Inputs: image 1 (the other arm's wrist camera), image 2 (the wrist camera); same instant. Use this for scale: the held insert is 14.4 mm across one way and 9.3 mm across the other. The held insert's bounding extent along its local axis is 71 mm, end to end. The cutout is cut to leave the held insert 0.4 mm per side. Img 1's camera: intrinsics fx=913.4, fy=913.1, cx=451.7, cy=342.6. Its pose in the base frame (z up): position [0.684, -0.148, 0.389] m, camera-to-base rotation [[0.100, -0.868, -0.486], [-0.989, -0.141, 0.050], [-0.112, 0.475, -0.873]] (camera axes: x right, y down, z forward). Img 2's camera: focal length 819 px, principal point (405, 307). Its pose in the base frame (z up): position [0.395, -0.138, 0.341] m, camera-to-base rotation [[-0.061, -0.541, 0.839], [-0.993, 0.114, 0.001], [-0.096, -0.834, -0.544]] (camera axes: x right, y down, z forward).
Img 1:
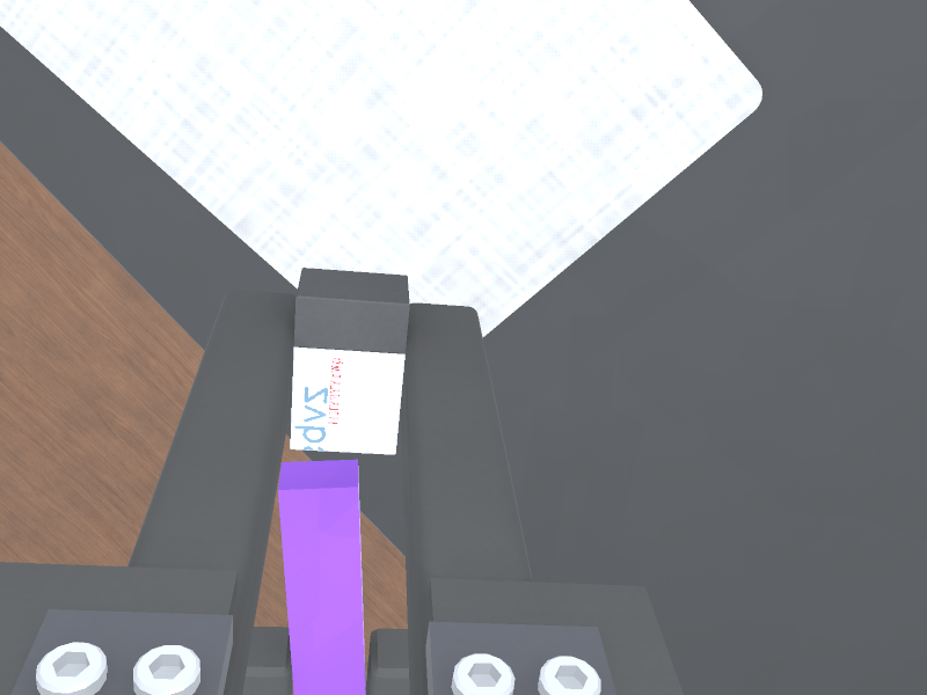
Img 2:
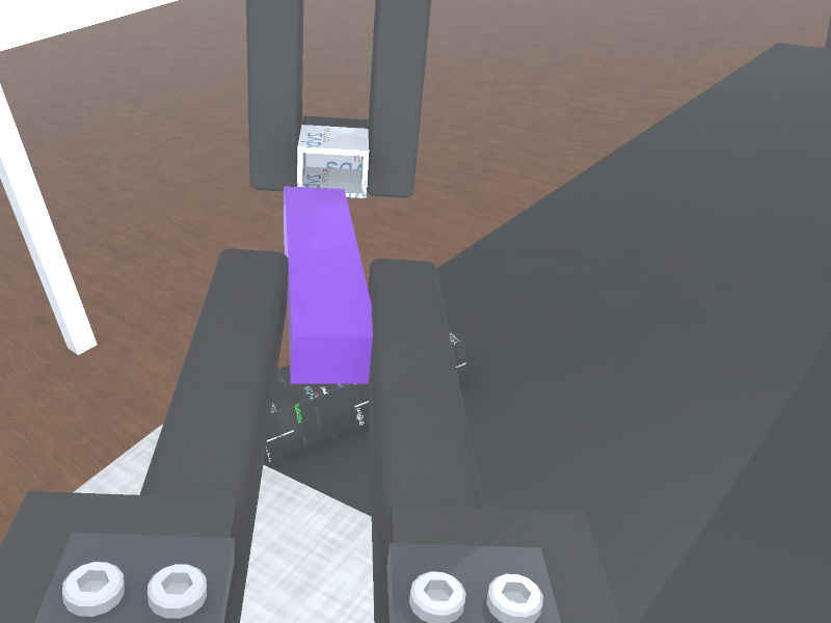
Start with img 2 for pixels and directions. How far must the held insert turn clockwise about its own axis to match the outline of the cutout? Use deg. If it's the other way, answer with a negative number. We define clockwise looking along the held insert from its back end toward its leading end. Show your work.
Across its leading end, its midline runs from (283, 204) to (343, 206)
Matched to the cutout, that would run from (283, 205) to (343, 206)
So it's rolled about 1° clockwise
=> -1
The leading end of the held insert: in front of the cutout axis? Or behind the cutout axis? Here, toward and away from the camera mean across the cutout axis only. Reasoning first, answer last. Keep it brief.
Img 2: leading end at (313, 205), cutout at (332, 173)
Img 1: leading end at (319, 474), cutout at (344, 433)
Let g be the gap along the axis, d the offset away from img 2's camera, and s the offset to the right in img 2
s ≈ -3.9 mm
In img 2 it looks 8.1 mm out along the axis: 0.34 g + 0.94 d + 0.03 s = 8.1
In img 1 it looks 7.7 mm out along the axis: 0.85 g - 0.52 d - 0.03 s = 7.7
Solving: g = 11.7 mm, d = 4.5 mm
=> behind
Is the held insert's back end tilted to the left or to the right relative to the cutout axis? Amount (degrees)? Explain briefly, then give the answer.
Leading end at (313, 205)
50 mm back along its center line: (326, 301)
If it were straight, that would be at (302, 303)
The difference has a component of 23.9 px to the right
At about 5.26 px/mm, that's 23.9 / 5.26 = 4.5 mm
Its back end leans asin(4.5 / 50) = 5° that way, so its leading end points to the left
=> right, 5 degrees
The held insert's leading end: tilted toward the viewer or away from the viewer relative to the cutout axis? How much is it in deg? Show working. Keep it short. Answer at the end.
Leading end at (313, 205)
50 mm back along its center line: (326, 301)
If it were straight, that would be at (302, 303)
The difference has a component of 3.9 px toward the viewer
At about 4.59 px/mm, that's 3.9 / 4.59 = 0.8 mm
Its back end leans asin(0.8 / 50) = 1° that way, so its leading end points away from the viewer
=> away, 1 degree
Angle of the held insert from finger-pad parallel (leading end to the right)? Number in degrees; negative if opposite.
-5
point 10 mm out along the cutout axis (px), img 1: (341, 480)
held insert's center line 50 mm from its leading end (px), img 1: (330, 675)
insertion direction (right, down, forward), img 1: [0.11, -0.90, -0.43]
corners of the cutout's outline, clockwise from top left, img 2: (302, 152), (363, 156), (361, 193), (302, 190)
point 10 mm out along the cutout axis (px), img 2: (331, 187)
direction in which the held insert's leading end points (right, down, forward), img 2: [-0.15, -0.47, 0.87]
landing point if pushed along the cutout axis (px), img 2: (315, 188)
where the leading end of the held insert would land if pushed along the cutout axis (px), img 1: (322, 420)
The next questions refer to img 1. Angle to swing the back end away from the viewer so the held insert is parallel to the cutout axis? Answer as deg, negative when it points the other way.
1
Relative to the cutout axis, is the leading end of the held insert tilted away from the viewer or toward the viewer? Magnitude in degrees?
away, 1 degree
